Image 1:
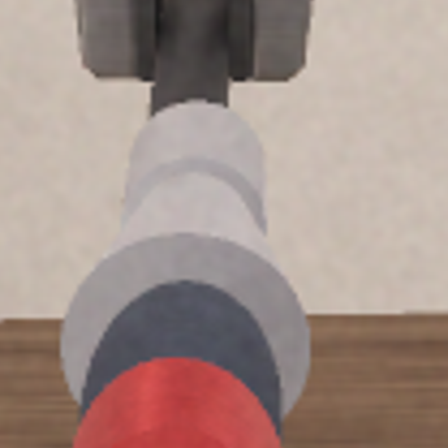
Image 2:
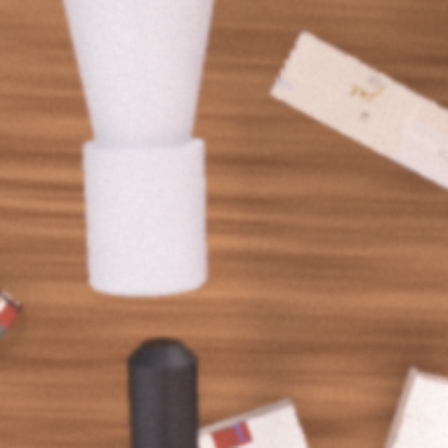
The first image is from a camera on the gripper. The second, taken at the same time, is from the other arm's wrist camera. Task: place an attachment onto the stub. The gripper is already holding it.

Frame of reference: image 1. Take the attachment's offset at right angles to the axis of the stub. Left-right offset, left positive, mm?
-1.3 mm
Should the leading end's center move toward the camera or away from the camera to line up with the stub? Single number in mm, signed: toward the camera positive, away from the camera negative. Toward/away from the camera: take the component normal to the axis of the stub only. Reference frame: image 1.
-1.4
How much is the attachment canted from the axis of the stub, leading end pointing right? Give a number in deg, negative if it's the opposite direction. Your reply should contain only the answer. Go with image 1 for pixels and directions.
0
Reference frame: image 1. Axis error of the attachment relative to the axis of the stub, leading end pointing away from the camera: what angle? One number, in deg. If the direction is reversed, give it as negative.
1
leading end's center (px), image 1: (197,165)
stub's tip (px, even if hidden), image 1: (186,149)
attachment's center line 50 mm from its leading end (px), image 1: (184,375)
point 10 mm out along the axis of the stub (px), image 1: (183,183)
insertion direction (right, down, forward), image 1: [0.00, -0.35, 0.94]
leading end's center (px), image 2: (148,282)
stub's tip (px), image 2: (161,342)
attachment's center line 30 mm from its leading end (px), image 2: (139,25)
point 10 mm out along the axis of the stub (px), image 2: (159,263)
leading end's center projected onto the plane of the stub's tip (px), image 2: (150,345)
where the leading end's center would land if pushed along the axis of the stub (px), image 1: (199,138)
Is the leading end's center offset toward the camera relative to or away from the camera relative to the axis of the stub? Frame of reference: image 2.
toward
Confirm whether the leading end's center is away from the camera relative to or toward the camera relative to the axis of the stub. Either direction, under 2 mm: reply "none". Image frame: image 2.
none
